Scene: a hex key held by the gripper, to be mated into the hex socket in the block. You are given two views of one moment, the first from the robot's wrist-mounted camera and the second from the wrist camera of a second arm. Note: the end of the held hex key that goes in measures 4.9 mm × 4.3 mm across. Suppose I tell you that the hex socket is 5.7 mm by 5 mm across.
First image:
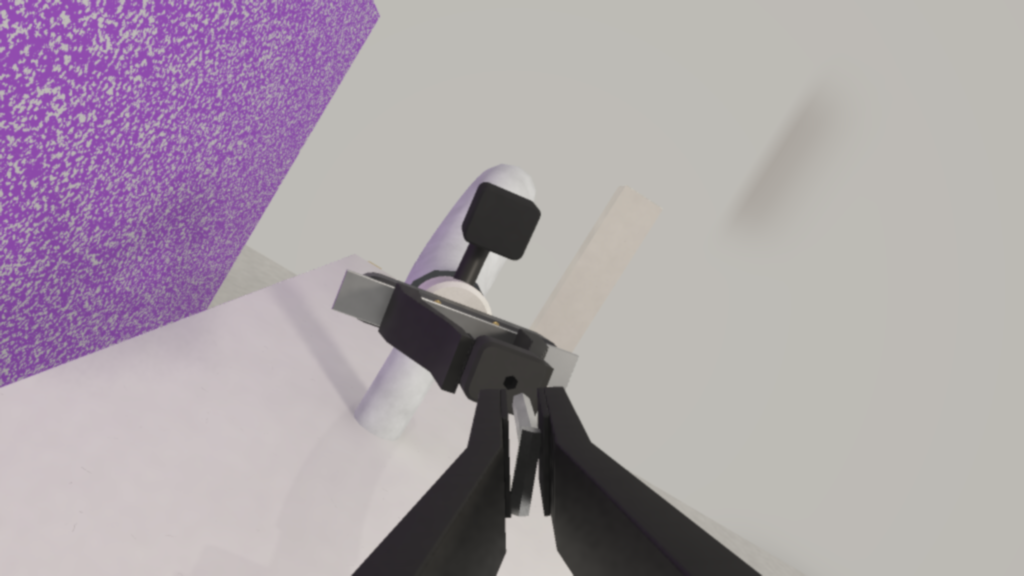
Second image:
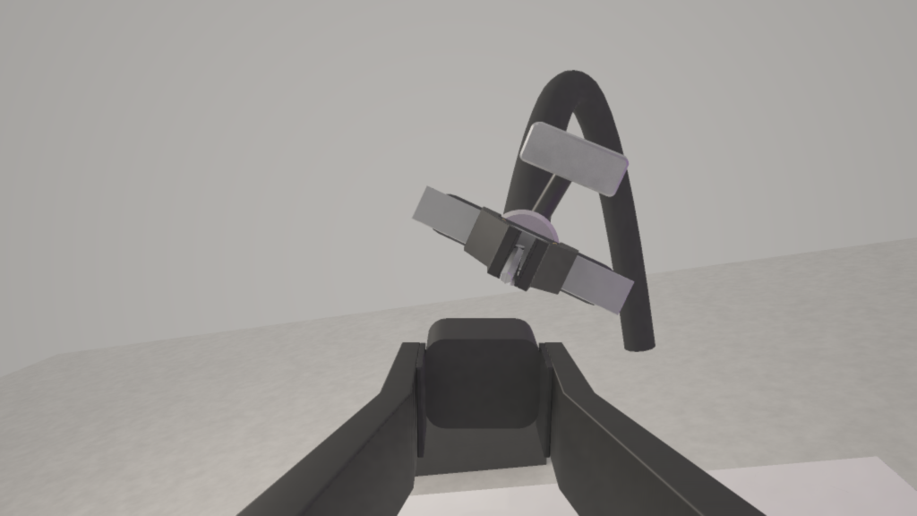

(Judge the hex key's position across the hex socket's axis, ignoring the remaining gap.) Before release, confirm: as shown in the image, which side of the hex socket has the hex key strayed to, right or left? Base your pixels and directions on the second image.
Right
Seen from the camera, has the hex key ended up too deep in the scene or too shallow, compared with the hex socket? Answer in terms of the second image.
Too shallow
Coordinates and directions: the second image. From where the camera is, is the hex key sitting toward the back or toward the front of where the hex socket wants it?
front
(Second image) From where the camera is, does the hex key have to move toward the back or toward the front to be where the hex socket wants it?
back
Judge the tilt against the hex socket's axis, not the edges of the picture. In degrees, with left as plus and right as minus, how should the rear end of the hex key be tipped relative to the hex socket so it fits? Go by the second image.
+11.4°
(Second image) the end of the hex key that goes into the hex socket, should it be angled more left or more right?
right
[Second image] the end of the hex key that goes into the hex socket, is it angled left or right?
left
